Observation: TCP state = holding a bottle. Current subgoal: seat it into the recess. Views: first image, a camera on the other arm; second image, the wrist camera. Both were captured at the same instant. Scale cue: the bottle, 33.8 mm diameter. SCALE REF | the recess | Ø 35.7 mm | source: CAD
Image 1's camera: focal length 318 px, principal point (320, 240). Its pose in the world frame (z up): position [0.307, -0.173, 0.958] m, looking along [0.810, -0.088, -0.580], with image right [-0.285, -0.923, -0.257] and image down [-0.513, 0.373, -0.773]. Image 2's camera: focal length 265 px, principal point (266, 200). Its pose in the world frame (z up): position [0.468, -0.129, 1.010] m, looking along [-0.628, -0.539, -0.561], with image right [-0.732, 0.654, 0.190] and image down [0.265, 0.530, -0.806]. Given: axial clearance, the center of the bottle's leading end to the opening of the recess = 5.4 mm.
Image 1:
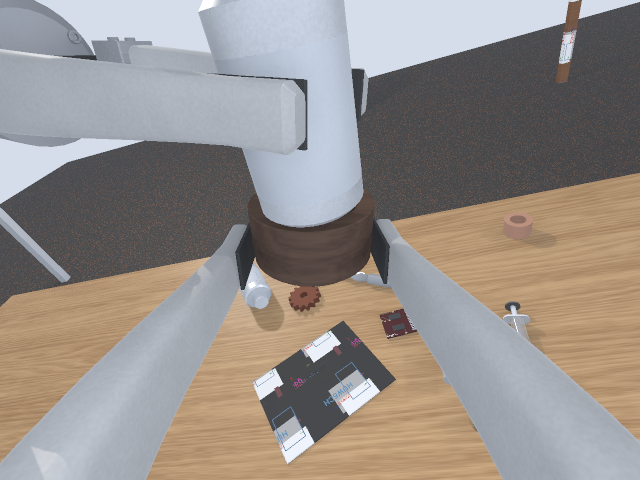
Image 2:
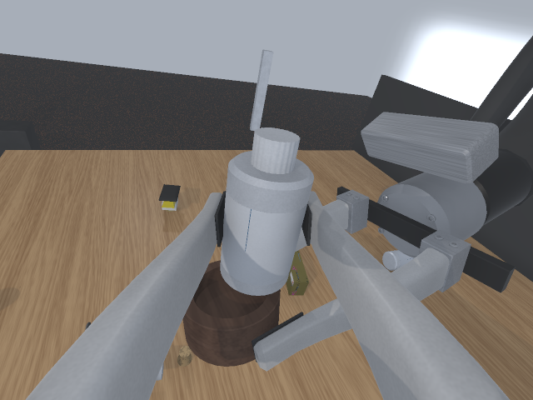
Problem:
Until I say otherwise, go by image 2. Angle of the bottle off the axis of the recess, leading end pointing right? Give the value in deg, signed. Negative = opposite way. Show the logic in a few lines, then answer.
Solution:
Leading end at (254, 270)
50 mm back along its center line: (269, 180)
If it were straight, that would be at (254, 174)
The difference has a component of 13.8 px right
At about 2.43 px/mm, that's 13.8 / 2.43 = 5.7 mm
Its tail end leans asin(5.7 / 50) = 7° that way, so its leading end points left
So: -7

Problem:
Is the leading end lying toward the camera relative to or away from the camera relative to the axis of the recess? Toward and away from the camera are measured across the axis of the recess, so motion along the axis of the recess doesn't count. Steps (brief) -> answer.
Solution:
Image 2: leading end at (254, 270), recess at (231, 288)
Image 1: leading end at (313, 201), recess at (311, 199)
Let g be the gap along the axis, d the offset away from image 2's camera, and s the offset to the right in image 2
s ≈ 11.4 mm
In image 2 it looks 7.3 mm out along the axis: 0.74 g + 0.67 d - 0.04 s = 7.3
In image 1 it looks -0.6 mm out along the axis: 0.9 g - 0.17 d - 0.39 s = -0.6
Solving: g = 5.3 mm, d = 5.7 mm
So: away

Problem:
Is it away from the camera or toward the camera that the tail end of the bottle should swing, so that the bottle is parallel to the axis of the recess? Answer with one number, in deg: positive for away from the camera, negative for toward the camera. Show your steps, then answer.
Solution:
If it were straight, the bottle would be seen about 51° from end-on
It's seen about 45° from end-on
Its tail end leans 51 - 45 = 6° toward the camera, so its leading end points away from the camera
So: 6

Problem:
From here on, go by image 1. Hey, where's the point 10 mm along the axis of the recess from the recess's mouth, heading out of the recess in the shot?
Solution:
(310, 174)

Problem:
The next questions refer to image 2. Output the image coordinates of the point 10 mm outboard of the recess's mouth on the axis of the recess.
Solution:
(230, 271)

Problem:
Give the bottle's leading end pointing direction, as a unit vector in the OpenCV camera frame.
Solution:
[-0.15, 0.85, 0.50]

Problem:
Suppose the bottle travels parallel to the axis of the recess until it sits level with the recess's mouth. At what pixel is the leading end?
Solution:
(254, 279)

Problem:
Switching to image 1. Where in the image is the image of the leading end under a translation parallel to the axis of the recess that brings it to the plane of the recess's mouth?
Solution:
(313, 215)
